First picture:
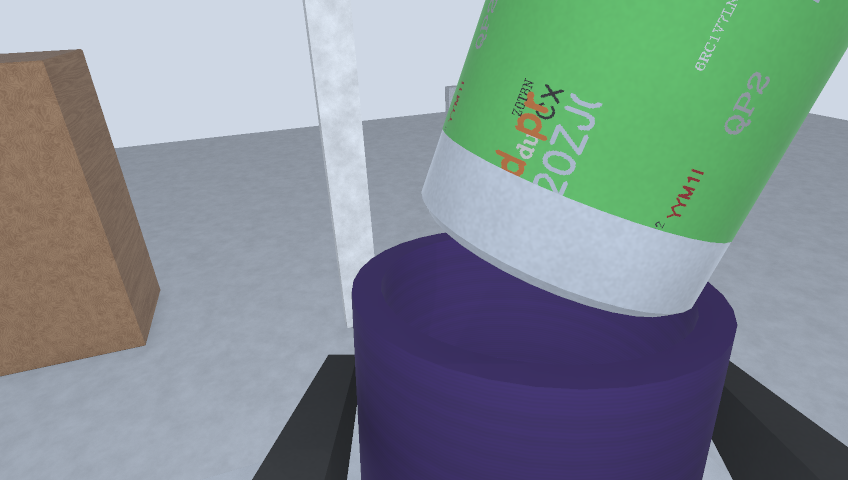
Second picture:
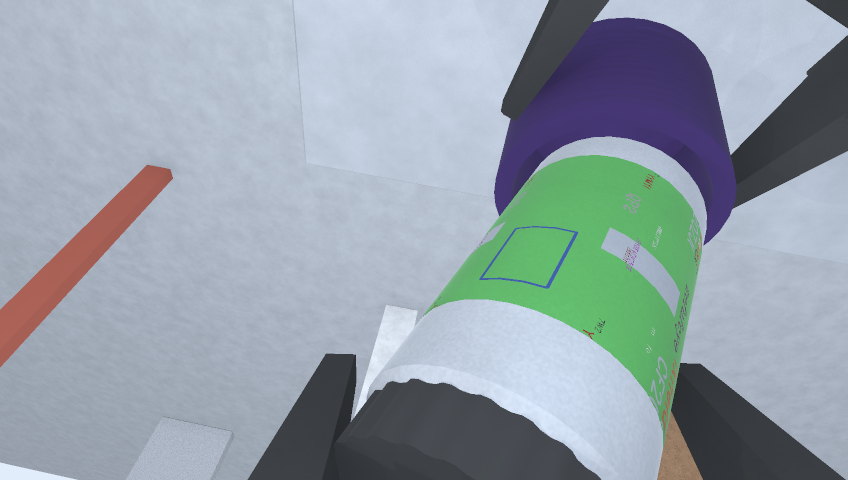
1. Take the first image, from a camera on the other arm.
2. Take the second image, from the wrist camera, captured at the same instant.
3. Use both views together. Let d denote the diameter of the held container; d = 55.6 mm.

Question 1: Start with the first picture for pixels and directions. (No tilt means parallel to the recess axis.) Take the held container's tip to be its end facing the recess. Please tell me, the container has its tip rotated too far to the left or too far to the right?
Too far to the left.
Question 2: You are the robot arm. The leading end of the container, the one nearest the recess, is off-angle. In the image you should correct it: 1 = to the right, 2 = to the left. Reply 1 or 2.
1
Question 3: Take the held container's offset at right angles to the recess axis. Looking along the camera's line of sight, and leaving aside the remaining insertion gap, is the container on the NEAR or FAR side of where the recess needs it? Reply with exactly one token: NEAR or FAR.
NEAR
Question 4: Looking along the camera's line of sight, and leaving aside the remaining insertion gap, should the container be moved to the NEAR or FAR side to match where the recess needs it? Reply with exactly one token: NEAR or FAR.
FAR
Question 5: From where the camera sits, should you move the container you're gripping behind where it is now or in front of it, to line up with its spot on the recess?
Behind
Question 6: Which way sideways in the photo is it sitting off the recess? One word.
right
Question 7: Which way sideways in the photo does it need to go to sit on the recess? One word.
left
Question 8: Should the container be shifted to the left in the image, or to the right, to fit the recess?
It should be shifted to the left.
